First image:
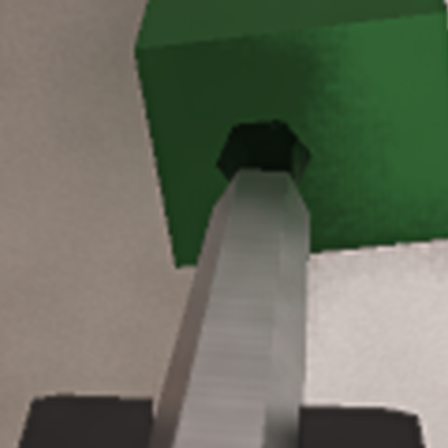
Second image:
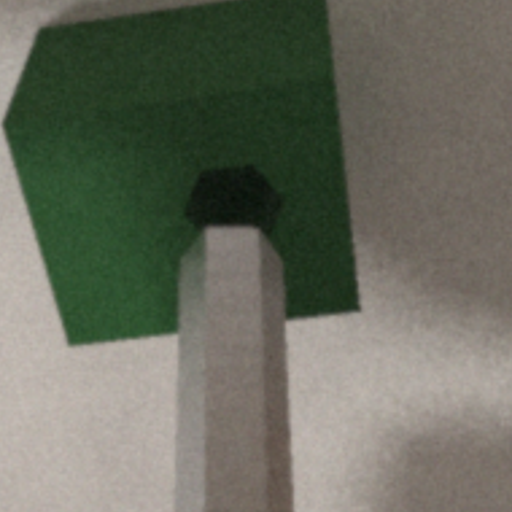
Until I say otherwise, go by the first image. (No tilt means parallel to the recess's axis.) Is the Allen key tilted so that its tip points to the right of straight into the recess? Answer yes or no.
yes

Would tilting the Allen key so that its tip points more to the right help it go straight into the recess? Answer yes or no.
no

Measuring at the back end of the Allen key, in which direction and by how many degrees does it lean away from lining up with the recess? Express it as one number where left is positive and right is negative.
+1.8°

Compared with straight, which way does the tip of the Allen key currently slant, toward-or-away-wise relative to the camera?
Away from the camera

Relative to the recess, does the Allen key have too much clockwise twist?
Yes.
